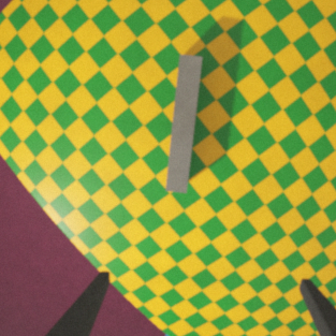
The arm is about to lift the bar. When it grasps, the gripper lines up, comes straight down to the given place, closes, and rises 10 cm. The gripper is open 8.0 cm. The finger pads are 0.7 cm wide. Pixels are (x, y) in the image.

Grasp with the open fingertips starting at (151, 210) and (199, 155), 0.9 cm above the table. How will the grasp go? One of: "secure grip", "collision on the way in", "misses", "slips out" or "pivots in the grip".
slips out
